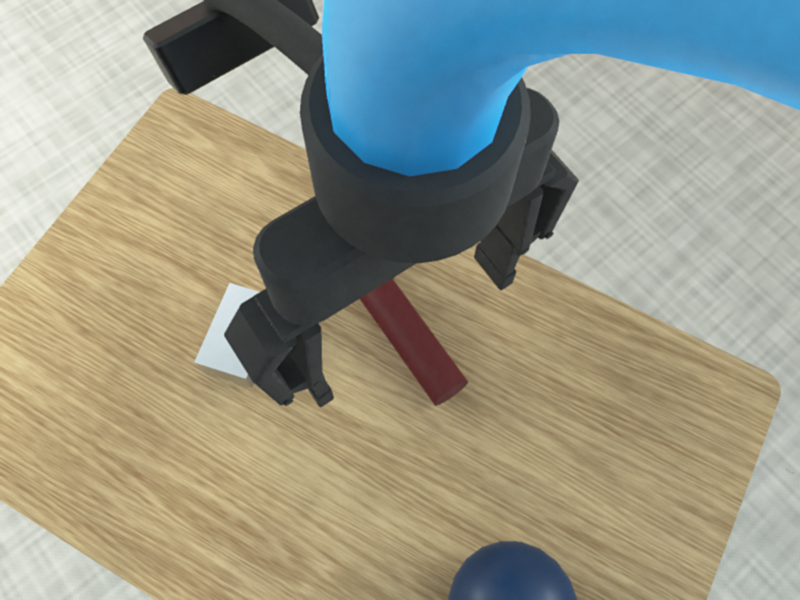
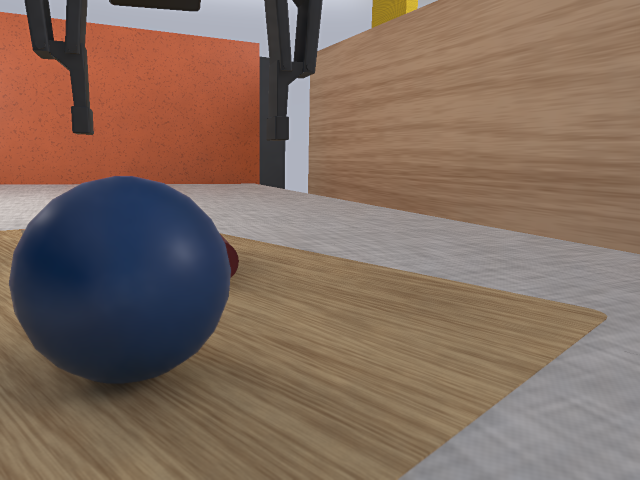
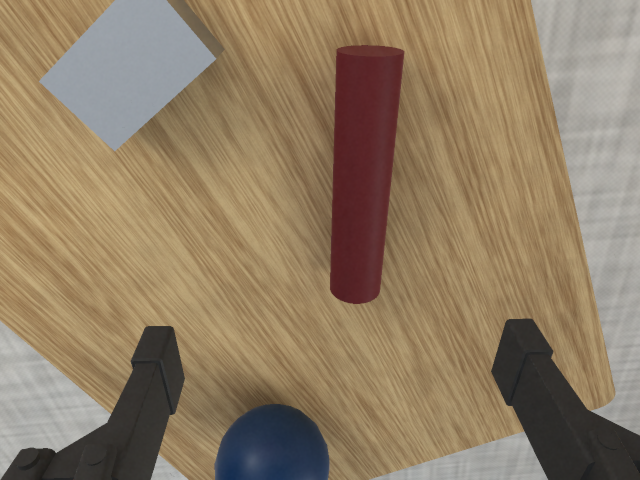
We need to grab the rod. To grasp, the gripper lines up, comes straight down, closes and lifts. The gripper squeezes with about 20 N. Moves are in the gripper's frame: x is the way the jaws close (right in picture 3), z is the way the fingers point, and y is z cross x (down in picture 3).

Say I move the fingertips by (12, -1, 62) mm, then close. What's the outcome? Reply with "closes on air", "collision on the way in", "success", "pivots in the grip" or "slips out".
slips out

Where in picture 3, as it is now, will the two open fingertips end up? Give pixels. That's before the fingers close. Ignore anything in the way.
(239, 246) and (473, 243)

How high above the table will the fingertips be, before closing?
22 mm

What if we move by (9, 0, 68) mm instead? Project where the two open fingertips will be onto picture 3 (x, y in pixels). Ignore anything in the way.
(234, 241) and (461, 238)

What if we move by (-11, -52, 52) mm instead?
(159, 144) and (446, 142)

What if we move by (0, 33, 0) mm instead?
(194, 419) and (478, 412)

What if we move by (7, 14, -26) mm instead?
(192, 454) and (543, 444)
